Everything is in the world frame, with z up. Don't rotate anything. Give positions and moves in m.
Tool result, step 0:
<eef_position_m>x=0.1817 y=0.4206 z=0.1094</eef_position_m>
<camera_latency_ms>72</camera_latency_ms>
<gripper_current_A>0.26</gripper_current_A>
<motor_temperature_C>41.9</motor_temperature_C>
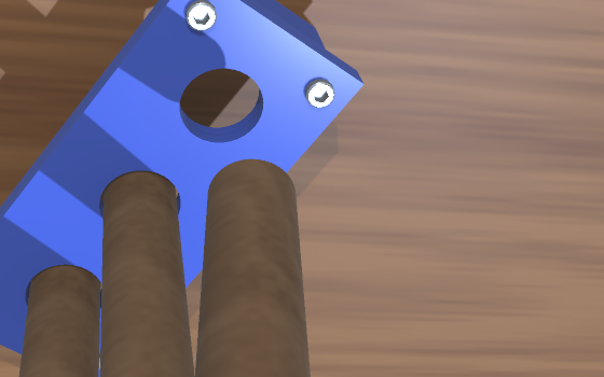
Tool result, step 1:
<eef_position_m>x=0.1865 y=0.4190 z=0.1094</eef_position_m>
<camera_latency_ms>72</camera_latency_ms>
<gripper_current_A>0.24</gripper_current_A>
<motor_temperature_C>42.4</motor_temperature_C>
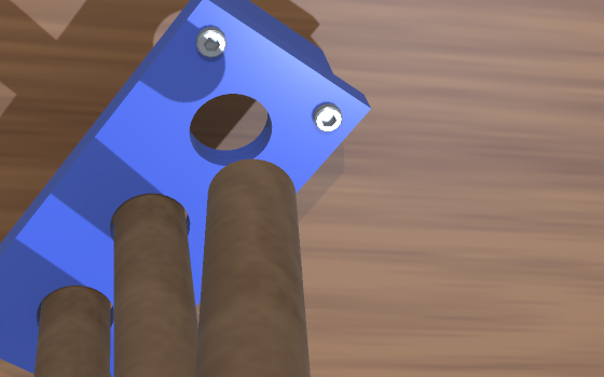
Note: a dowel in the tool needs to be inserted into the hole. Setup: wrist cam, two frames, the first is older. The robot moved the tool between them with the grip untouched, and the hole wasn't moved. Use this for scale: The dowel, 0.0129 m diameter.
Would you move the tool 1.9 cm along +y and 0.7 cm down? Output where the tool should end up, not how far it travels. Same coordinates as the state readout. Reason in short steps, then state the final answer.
Now at x=0.1865 y=0.4190 z=0.1094
Move by x=0.0000 y=0.0190 z=-0.0070
x: 0.1865 + 0.0000 = 0.1865
y: 0.4190 + 0.0190 = 0.4380
z: 0.1094 - 0.0070 = 0.1024
Final answer: x=0.1865 y=0.4380 z=0.1024
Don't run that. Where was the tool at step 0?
x=0.1817 y=0.4206 z=0.1094
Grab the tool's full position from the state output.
x=0.1865 y=0.4190 z=0.1094
